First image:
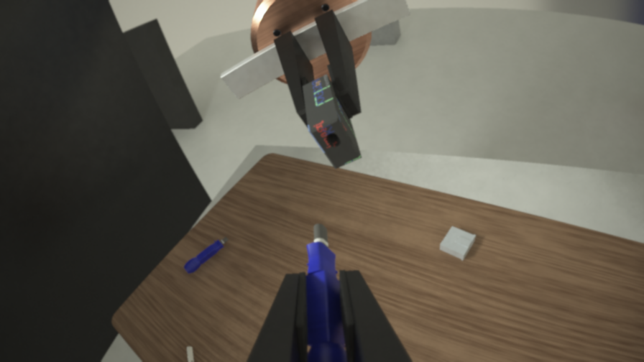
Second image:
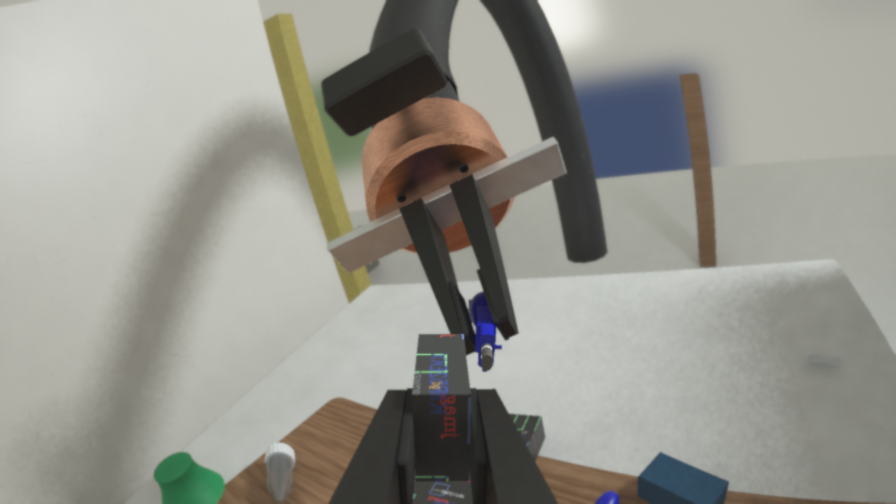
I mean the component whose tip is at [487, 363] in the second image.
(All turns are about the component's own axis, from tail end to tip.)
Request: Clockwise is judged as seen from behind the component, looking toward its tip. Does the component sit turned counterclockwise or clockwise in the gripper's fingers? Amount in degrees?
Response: counterclockwise, 27°
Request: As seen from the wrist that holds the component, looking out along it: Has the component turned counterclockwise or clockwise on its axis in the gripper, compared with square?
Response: counterclockwise
